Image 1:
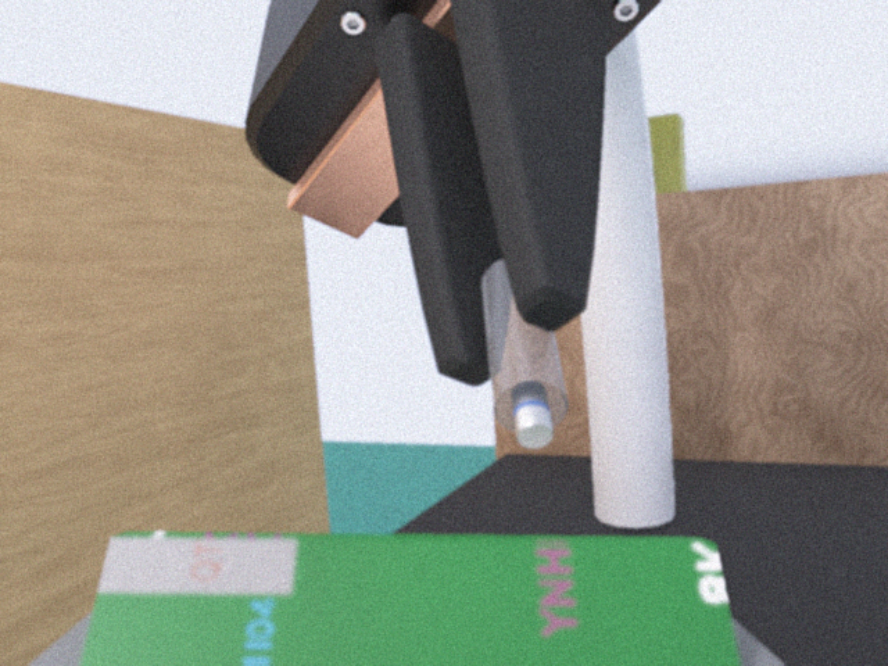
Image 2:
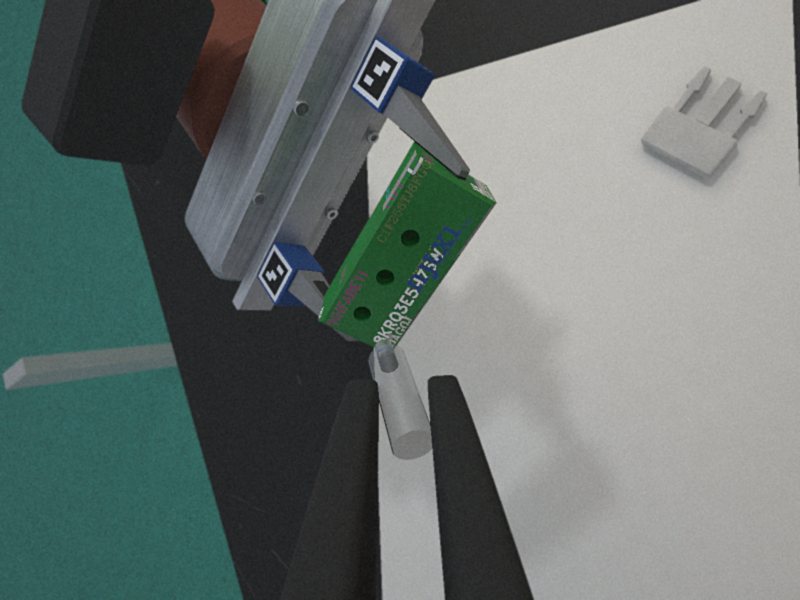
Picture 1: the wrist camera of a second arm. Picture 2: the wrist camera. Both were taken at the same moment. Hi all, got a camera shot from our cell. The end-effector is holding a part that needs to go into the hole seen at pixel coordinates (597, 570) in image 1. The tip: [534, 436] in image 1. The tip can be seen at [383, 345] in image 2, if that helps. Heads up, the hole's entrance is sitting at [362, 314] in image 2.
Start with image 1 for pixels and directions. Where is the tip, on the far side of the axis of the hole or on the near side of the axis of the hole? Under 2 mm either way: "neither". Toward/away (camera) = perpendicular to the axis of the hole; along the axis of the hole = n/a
Far side
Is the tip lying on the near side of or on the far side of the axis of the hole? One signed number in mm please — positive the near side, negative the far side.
-4.1
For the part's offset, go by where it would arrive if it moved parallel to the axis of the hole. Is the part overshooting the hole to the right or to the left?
left
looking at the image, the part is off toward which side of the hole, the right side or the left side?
the left side
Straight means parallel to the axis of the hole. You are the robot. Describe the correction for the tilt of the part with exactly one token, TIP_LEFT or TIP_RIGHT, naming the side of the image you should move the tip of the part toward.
TIP_LEFT
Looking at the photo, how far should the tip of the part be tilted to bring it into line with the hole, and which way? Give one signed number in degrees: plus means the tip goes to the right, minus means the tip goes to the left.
-3°
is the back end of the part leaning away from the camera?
yes
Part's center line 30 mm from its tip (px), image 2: [410, 433]
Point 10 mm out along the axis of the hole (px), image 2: [360, 331]
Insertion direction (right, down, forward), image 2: [-0.01, -0.49, 0.87]
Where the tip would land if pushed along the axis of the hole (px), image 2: [384, 309]
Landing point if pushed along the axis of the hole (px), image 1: [546, 586]
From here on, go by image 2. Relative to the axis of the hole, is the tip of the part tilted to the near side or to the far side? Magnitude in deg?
Near side, 6°
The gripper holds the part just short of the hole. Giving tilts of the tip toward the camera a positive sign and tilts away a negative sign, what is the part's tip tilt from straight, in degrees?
+6°
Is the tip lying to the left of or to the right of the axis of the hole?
Right
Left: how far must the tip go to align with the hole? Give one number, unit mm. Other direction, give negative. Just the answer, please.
6.7
